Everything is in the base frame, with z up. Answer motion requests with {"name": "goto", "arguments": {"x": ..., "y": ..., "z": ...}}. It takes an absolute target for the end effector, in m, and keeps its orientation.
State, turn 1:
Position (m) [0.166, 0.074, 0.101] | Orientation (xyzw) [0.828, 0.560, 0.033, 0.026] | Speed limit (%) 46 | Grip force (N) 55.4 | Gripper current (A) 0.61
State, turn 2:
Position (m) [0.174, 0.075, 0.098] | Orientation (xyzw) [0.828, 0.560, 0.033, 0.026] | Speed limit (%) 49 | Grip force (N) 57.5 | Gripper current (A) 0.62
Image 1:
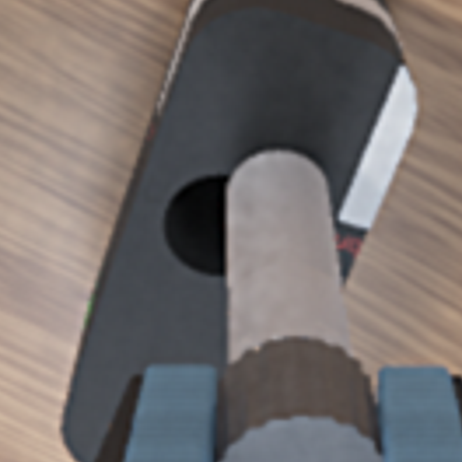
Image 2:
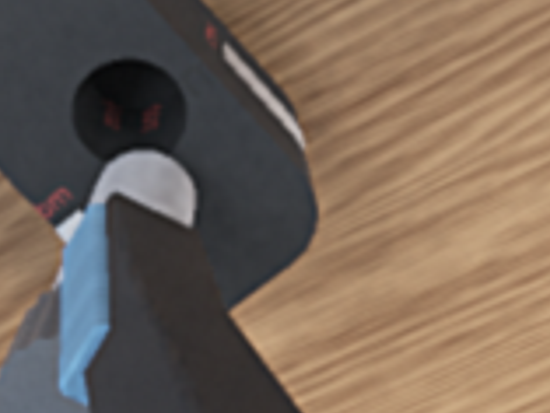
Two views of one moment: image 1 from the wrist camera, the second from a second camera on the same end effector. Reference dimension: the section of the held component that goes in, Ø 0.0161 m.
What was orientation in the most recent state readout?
[0.828, 0.560, 0.033, 0.026]
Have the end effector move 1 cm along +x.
{"name": "goto", "arguments": {"x": 0.184, "y": 0.075, "z": 0.098}}
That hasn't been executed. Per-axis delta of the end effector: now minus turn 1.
[0.008, 0.001, -0.003]
